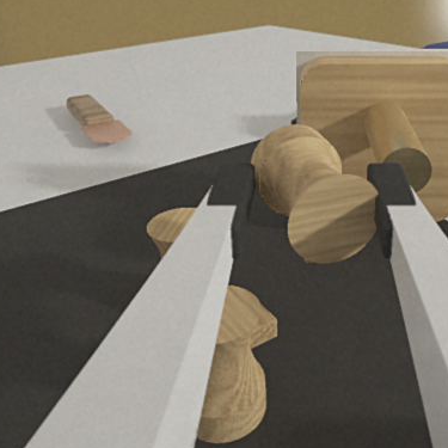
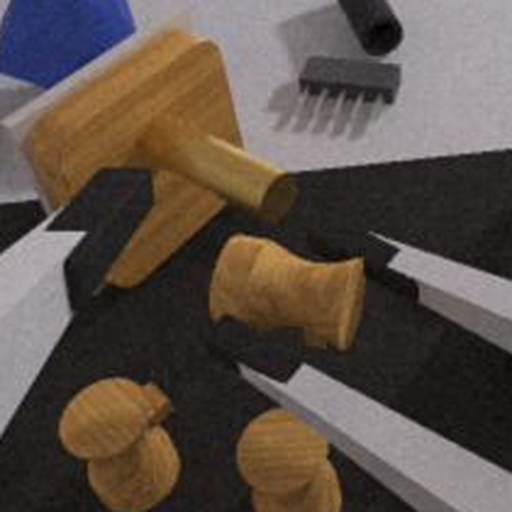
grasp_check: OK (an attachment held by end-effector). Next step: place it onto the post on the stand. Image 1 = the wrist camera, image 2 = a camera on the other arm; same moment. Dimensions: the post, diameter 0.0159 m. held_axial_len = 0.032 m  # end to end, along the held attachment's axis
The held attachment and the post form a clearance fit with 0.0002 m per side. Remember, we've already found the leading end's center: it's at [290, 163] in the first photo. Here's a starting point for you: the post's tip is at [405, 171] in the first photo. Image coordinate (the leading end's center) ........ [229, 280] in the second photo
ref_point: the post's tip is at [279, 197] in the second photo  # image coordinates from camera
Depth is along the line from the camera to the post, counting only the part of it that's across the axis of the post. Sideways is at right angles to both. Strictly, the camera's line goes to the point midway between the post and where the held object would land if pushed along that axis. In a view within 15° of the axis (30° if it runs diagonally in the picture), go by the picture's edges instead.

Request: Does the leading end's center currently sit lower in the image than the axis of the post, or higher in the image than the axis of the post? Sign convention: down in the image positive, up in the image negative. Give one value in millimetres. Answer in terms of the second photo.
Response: 25.2

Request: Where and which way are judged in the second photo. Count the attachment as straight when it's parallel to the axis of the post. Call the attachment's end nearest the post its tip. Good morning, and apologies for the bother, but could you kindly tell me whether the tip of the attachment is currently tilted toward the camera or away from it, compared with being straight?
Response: Toward

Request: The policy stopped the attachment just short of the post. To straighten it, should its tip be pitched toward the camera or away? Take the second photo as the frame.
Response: Its tip should be pitched away from the camera.

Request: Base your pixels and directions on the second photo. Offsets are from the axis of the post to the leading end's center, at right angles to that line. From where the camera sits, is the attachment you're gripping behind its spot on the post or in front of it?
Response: In front

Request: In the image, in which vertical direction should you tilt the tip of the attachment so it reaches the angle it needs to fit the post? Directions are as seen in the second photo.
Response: Up

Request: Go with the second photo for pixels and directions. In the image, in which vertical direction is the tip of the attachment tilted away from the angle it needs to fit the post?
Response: Down
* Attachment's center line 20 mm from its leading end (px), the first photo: [316, 196]
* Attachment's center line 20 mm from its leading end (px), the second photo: [306, 295]
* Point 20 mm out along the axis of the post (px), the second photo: [334, 224]
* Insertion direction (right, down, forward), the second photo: [-0.83, -0.36, 0.42]
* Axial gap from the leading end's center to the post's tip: 14.7 mm
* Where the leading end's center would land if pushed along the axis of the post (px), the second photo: [186, 256]
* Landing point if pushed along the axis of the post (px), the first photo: [292, 144]
